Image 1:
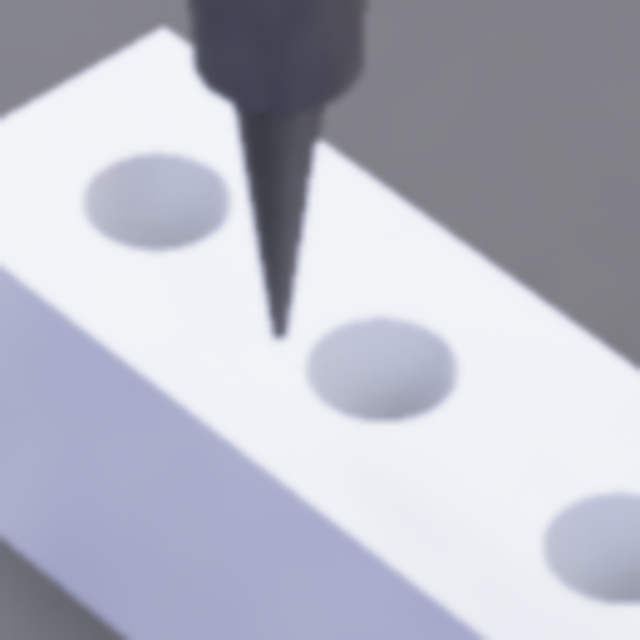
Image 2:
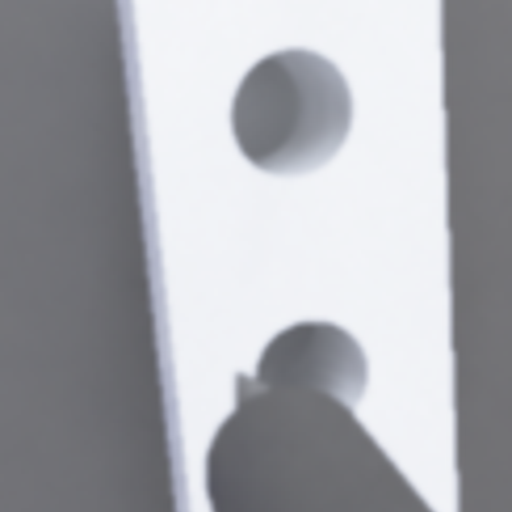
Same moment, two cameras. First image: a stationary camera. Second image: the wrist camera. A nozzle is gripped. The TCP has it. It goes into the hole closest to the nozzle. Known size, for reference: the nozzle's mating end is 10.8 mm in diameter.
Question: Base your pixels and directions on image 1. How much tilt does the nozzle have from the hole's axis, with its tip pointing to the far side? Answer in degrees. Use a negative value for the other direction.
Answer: +0.5
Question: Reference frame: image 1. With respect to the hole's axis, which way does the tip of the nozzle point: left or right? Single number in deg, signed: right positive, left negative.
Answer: +0.8
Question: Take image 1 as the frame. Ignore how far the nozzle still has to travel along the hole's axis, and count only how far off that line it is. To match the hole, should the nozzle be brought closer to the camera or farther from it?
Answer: Farther
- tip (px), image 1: (279, 335)
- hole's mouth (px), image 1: (382, 369)
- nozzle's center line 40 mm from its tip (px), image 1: (277, 49)
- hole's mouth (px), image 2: (311, 376)
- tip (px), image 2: (239, 377)
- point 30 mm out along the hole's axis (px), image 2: (363, 438)
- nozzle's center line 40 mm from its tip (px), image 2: (290, 473)
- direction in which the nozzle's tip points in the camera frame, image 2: [0.00, -0.31, 0.95]
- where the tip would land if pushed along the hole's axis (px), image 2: (230, 360)
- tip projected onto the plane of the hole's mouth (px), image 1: (279, 399)
